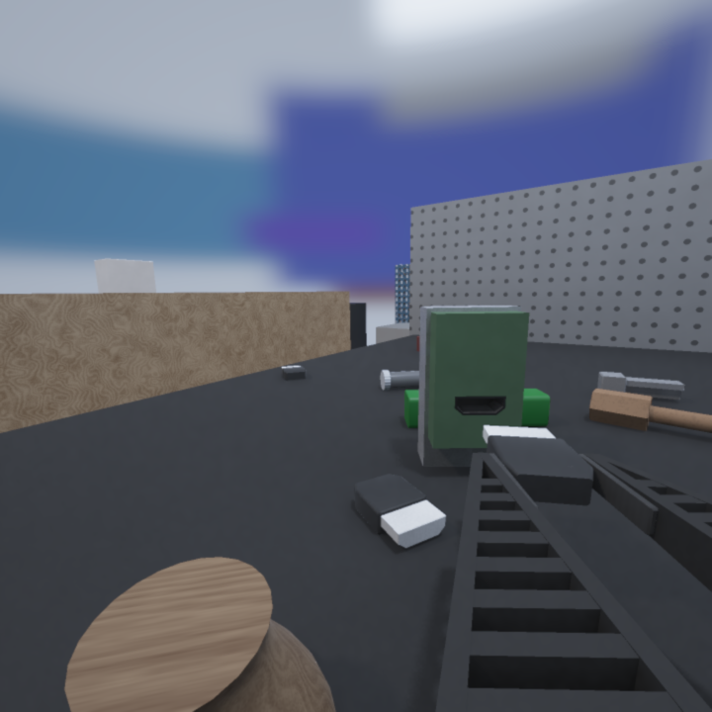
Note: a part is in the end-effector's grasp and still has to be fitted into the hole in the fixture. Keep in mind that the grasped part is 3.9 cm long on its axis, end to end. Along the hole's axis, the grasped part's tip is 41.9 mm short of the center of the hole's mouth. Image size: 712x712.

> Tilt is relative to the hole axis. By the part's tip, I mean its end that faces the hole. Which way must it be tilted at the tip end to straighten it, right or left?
left
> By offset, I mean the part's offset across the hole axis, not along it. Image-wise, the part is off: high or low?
High
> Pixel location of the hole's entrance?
(480, 405)
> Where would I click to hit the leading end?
(513, 436)
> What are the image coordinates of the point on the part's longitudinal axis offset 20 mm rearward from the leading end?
(530, 459)
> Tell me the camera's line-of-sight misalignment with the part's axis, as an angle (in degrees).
27
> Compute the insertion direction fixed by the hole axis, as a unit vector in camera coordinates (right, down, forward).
[0.02, -0.18, 0.98]
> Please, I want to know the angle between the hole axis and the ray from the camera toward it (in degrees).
25
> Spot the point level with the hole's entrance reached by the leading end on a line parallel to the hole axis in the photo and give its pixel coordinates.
(478, 403)
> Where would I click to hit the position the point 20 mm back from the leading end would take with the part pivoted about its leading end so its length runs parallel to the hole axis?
(538, 459)
